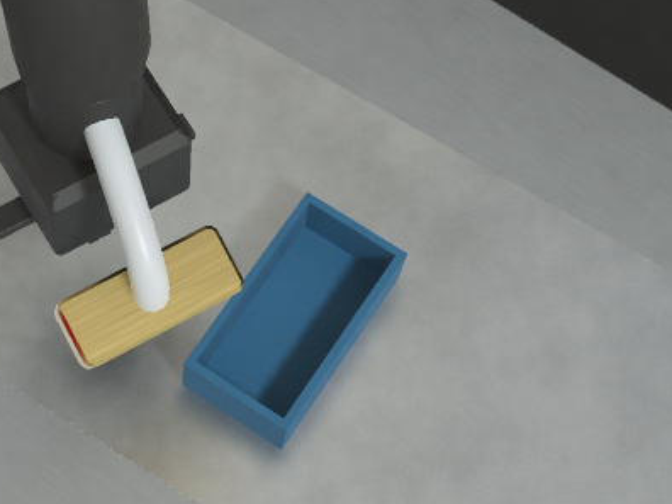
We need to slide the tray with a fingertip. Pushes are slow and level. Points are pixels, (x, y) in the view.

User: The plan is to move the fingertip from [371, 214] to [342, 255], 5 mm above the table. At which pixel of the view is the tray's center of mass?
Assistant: [293, 322]

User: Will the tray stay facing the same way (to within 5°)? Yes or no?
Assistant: Yes
